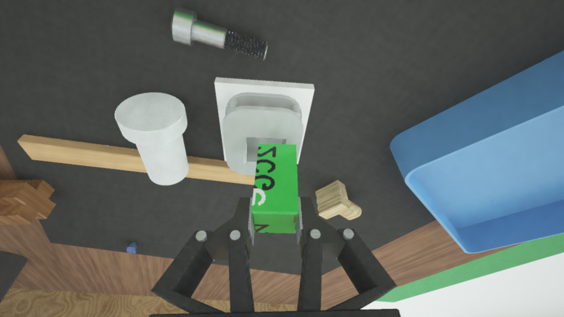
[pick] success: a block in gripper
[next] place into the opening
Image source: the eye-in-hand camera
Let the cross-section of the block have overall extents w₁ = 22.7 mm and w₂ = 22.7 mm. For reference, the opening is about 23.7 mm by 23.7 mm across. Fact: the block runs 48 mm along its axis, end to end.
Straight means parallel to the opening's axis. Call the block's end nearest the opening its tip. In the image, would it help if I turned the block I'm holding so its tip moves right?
No

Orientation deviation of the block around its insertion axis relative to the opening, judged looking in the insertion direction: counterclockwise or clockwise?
counterclockwise

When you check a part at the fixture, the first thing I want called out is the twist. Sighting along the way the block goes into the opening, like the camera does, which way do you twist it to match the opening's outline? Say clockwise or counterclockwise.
clockwise

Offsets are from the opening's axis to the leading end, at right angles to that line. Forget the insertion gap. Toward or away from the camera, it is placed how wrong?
Too much toward the camera

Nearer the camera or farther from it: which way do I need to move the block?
Farther from it.

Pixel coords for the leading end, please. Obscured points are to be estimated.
(277, 155)

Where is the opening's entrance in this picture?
(263, 152)

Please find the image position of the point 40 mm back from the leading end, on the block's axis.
(275, 210)

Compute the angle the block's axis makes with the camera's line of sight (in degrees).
47.6°

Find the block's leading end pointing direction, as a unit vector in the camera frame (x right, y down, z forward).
[0.01, -0.75, 0.67]

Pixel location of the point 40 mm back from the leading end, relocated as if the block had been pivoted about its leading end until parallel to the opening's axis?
(278, 211)

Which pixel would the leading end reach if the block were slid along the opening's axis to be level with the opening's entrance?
(277, 147)
